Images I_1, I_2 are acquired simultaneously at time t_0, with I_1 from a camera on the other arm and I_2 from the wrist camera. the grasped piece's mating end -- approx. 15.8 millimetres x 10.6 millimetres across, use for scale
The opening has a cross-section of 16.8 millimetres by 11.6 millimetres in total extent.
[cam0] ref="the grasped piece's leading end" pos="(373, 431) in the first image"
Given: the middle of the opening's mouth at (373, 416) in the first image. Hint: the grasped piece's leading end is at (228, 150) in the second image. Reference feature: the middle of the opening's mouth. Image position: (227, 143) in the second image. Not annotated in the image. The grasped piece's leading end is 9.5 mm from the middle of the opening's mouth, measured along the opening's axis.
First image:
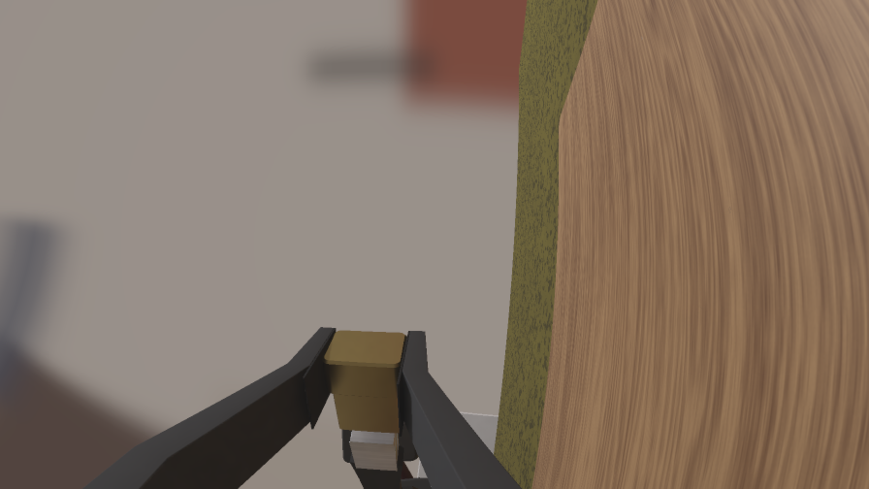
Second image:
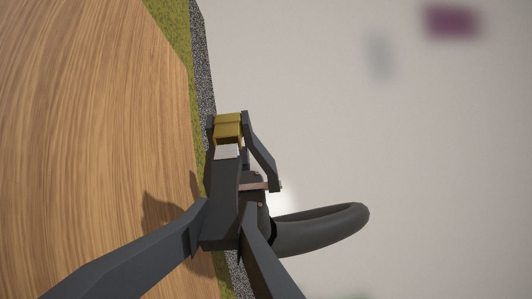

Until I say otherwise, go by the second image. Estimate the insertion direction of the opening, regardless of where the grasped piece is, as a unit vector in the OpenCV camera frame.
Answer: [-0.08, -0.66, 0.75]
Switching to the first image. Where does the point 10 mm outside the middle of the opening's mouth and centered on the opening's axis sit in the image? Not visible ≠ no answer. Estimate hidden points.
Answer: (375, 436)
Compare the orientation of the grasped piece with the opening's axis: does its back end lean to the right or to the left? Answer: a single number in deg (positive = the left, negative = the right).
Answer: -1
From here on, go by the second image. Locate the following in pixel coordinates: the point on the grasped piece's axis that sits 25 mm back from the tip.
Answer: (226, 171)
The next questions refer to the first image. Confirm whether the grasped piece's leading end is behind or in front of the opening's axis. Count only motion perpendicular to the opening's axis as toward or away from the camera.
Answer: behind
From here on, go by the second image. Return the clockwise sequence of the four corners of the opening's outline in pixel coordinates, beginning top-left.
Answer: (215, 139), (237, 136), (239, 148), (218, 150)
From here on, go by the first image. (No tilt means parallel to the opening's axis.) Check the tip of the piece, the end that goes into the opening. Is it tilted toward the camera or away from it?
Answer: Toward the camera
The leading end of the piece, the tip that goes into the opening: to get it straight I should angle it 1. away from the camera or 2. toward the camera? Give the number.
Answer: 1
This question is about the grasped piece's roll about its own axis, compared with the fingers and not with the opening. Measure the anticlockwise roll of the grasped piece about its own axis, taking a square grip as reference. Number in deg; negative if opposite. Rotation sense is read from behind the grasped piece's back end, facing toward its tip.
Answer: 6
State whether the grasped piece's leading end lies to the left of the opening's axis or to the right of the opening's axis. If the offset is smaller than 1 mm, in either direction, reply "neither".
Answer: neither
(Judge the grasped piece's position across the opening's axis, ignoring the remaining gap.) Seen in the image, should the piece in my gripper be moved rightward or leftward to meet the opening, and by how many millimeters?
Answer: Rightward, 1 mm
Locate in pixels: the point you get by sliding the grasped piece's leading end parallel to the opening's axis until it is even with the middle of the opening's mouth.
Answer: (371, 412)
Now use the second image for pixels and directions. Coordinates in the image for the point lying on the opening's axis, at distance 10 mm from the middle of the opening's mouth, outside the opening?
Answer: (226, 152)
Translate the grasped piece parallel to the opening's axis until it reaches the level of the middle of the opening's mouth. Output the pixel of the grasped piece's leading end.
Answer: (228, 141)
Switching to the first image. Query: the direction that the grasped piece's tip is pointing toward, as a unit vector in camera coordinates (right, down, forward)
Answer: [0.01, -0.89, -0.46]
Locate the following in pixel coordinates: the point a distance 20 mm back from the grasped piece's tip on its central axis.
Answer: (378, 460)
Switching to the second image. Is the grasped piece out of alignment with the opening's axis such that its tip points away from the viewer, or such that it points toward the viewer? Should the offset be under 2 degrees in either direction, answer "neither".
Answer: away
